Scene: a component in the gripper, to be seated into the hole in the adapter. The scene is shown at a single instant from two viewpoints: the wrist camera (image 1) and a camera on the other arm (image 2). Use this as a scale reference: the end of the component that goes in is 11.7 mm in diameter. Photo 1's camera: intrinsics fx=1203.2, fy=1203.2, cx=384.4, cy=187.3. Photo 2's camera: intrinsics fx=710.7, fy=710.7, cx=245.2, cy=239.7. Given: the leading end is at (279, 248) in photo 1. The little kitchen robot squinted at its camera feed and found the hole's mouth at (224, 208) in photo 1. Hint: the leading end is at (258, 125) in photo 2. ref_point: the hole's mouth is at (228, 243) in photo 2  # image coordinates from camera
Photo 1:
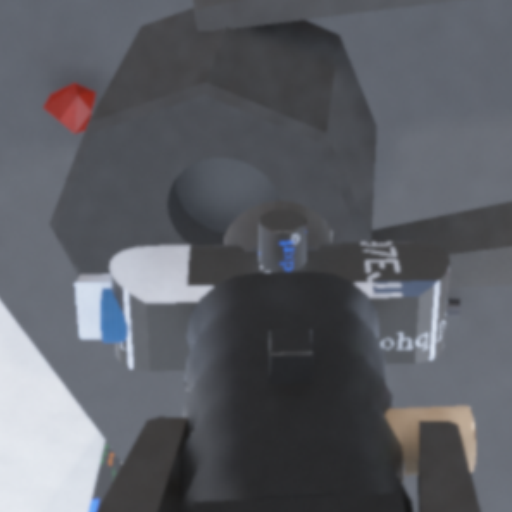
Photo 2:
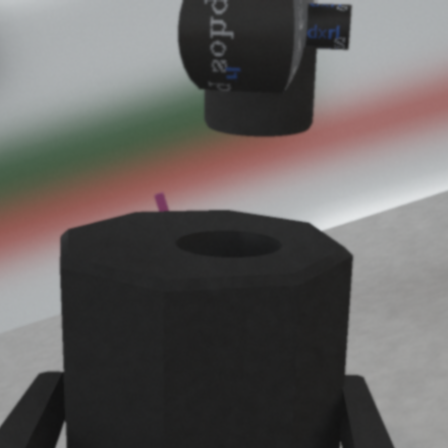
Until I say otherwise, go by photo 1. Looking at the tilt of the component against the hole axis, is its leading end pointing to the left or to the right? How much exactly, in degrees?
left, 6.7°
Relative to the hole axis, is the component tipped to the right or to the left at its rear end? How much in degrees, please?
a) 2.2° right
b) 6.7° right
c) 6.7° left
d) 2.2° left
b
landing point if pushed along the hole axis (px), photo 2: (253, 262)
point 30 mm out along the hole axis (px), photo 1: (182, 361)
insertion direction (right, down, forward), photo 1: [0.01, -0.47, 0.88]
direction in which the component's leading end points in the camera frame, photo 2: [-0.02, 0.93, 0.36]
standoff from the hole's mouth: 15 mm
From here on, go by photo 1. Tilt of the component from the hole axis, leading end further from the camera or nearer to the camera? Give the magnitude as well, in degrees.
further, 2.1°
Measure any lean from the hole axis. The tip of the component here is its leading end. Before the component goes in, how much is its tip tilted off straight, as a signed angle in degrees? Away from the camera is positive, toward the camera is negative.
+2.1°
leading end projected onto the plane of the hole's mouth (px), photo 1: (291, 179)
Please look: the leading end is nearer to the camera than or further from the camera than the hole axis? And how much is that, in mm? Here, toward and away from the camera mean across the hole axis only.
nearer, 6 mm
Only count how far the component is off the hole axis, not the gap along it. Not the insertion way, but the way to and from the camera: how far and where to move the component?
6 mm farther from the camera
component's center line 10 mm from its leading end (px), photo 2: (261, 29)
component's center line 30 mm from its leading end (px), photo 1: (290, 432)
